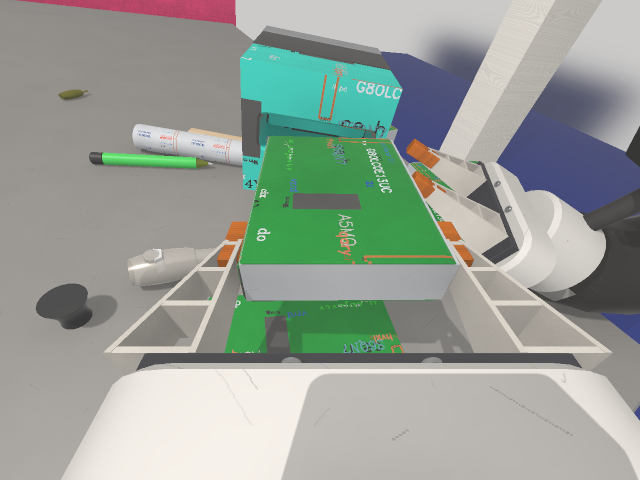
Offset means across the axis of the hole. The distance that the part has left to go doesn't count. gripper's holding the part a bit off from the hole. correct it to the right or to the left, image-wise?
to the left

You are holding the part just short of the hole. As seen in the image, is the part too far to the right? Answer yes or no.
Yes

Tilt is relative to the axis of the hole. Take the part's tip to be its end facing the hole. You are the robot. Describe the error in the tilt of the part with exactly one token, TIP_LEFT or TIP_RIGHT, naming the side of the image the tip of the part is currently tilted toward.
TIP_LEFT

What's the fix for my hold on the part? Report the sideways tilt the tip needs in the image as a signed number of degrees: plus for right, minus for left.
3°

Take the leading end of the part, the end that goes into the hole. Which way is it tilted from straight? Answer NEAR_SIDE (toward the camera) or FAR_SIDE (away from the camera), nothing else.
FAR_SIDE

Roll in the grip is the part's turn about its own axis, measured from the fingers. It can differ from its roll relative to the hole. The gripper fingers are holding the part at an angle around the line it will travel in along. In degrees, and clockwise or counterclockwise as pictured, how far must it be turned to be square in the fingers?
2 degrees, counterclockwise

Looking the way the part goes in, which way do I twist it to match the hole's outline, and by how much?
Clockwise, 7°
